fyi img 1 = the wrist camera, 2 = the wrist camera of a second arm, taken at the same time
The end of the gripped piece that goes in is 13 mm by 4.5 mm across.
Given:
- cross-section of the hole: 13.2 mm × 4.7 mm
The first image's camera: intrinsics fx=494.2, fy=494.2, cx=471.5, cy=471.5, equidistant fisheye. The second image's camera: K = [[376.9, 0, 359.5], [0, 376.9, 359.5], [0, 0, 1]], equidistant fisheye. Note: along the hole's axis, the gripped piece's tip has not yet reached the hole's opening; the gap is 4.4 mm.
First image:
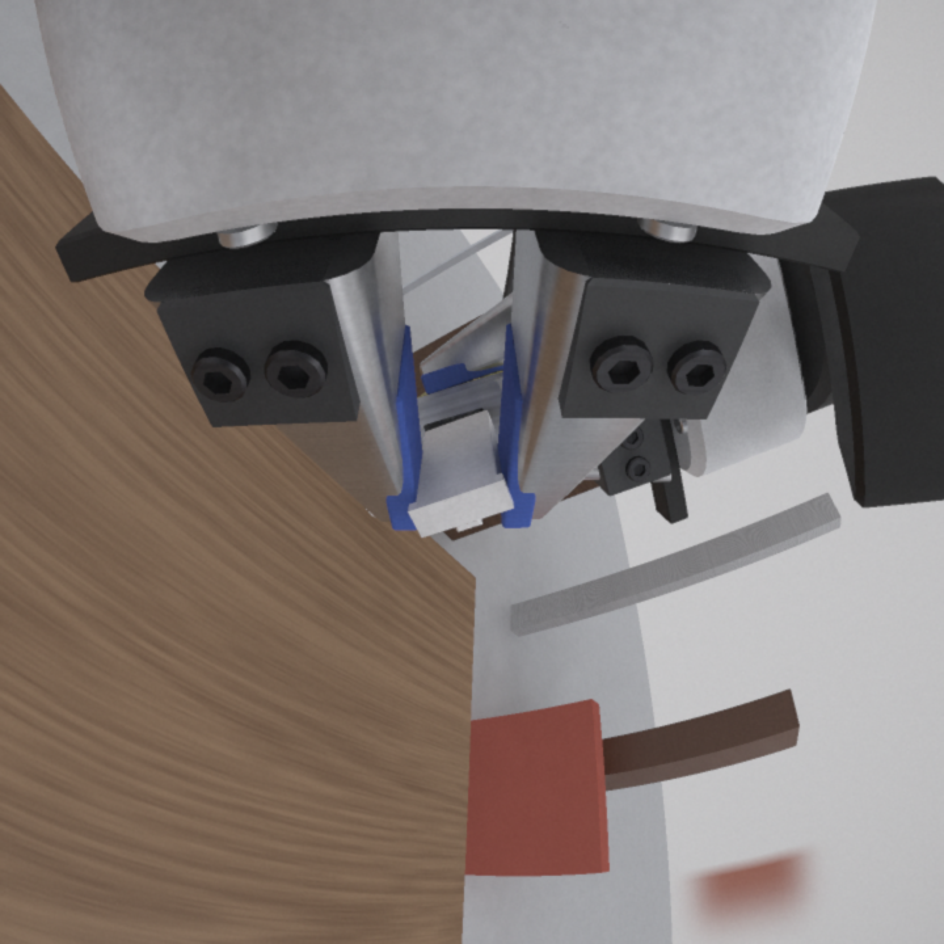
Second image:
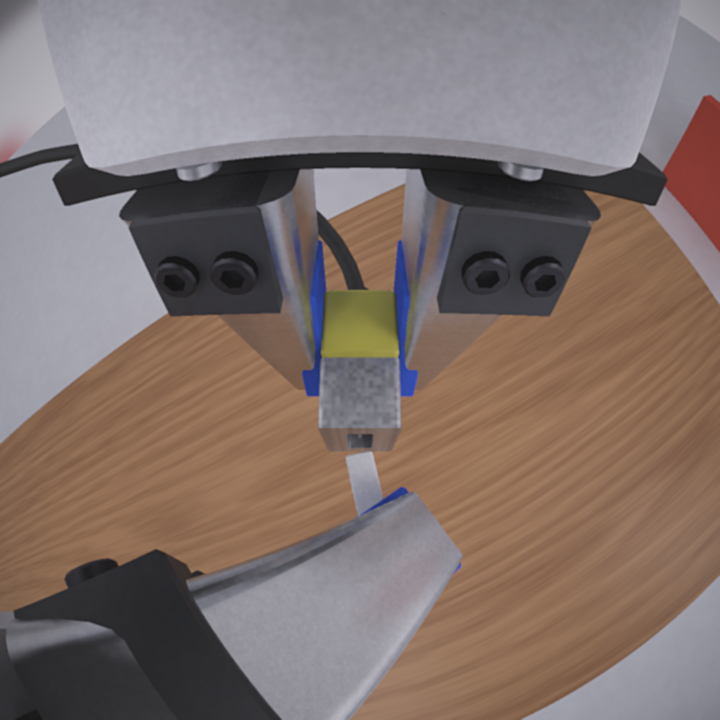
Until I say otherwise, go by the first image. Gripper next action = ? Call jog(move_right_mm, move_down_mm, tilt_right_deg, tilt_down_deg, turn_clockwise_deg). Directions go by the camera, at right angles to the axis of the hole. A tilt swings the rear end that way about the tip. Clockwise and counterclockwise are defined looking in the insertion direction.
jog(-1.6, 0.6, -11, -9, 1)
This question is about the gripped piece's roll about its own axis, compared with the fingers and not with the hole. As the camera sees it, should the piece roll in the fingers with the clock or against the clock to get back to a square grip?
with the clock
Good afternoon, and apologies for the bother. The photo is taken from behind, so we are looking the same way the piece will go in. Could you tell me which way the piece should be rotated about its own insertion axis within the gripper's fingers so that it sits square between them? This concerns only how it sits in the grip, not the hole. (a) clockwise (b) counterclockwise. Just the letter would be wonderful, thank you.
a
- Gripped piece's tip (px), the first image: (459, 430)
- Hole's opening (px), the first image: (456, 427)
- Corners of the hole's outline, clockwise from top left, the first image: (422, 425), (483, 407), (490, 429), (430, 446)
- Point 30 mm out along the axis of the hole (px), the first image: (415, 478)
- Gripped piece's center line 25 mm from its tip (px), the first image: (460, 498)
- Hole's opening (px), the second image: (360, 441)
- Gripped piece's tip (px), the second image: (359, 463)
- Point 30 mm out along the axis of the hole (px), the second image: (360, 601)
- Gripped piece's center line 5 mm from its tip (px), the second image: (365, 489)
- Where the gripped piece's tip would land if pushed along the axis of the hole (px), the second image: (359, 439)
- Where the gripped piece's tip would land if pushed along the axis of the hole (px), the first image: (463, 424)
